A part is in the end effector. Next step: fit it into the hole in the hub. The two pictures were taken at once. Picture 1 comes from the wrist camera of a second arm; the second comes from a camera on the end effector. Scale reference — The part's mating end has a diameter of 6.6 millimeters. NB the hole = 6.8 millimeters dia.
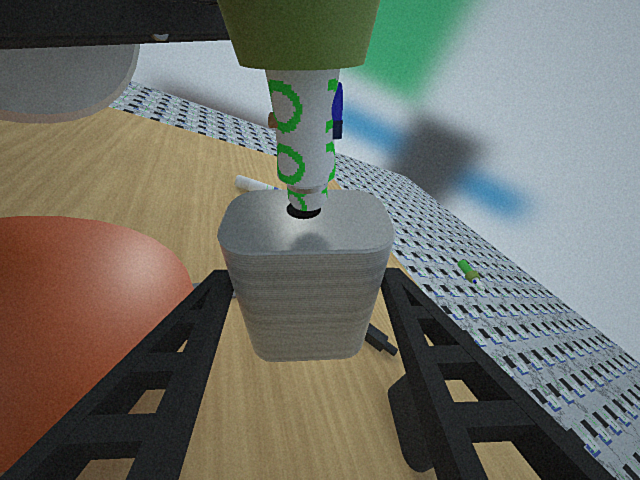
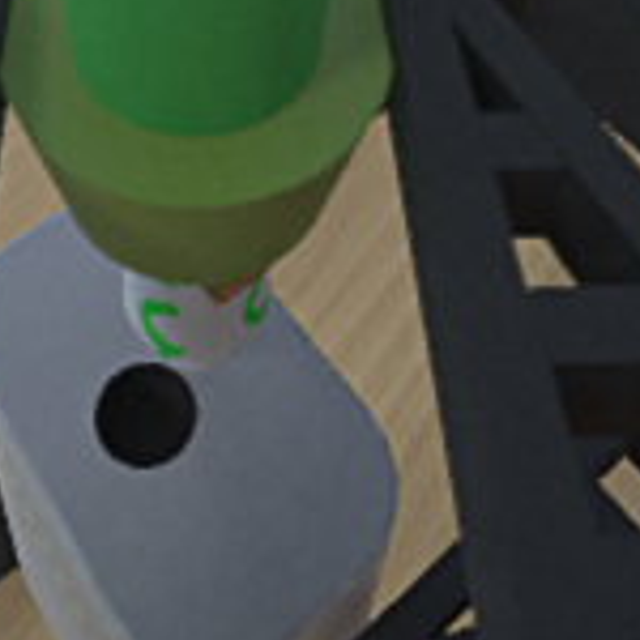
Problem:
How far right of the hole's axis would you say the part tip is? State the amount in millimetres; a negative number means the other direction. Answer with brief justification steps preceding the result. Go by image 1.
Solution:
Leading end at (308, 201), hole at (303, 208)
Gap along the axis ≈ 4.6 mm
Pushed straight in, it lands at (308, 223)
Its miss has a component of 4.1 px right
Scale that way ≈ 5.33 px/mm
Offset = 4.1 / 5.33 = 0.8 mm
Answer: 0.8

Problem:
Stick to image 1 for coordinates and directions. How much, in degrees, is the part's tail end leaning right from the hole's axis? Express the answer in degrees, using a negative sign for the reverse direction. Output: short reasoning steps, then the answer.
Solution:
Leading end at (308, 201)
20 mm back along its center line: (302, 55)
If it were straight, that would be at (307, 55)
The difference has a component of 5.6 px left
At about 8.59 px/mm, that's 5.6 / 8.59 = 0.7 mm
Its tail end leans asin(0.7 / 20) = 2° that way, so its leading end points right
Answer: -2

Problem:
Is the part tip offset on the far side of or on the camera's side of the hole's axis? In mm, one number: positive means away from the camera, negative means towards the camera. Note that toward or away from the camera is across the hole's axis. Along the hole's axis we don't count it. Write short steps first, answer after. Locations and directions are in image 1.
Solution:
Image 1: leading end at (308, 201), hole at (303, 208)
Image 2: leading end at (196, 327), hole at (145, 413)
Let g be the gap along the axis, d the offset away from image 1's camera, and s the offset to the right in image 1
s ≈ 0.8 mm
In image 1 it looks 1.1 mm out along the axis: 0.83 g + 0.56 d - 0.01 s = 1.1
In image 2 it looks 3.7 mm across the axis (right is positive): -0.88 d - 0.48 s = 3.7
Solving: g = 4.5 mm, d = -4.6 mm
Answer: -4.6
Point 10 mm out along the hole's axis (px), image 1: (303, 159)
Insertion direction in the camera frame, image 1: [-0.03, 0.75, 0.66]
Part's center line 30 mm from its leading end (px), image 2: (196, 23)
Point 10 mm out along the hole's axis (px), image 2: (140, 334)
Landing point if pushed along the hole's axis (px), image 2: (197, 362)
